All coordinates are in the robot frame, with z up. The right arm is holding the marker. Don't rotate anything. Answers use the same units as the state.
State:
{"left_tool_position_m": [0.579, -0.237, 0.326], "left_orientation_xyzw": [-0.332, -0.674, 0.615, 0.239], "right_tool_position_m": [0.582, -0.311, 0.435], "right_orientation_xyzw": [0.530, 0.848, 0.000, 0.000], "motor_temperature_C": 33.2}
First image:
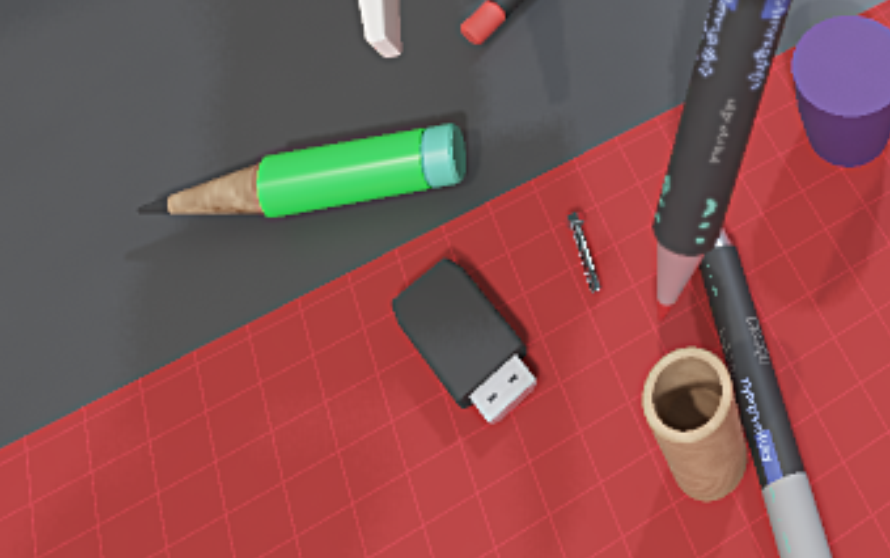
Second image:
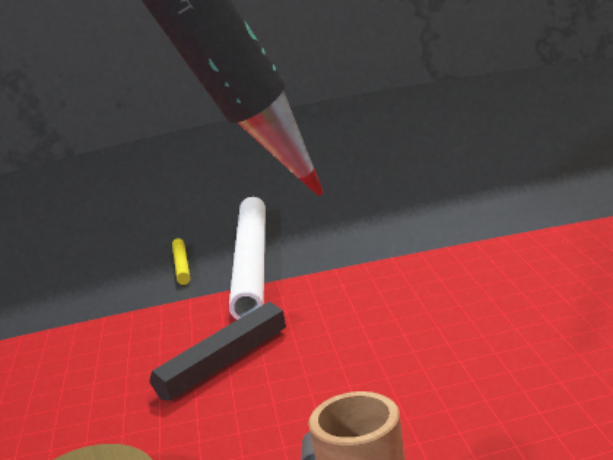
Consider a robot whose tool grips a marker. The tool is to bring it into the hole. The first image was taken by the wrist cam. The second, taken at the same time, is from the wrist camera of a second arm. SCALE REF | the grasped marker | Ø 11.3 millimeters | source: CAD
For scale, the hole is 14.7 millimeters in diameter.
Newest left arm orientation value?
[-0.332, -0.674, 0.615, 0.239]
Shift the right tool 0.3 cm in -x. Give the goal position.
[0.579, -0.311, 0.435]
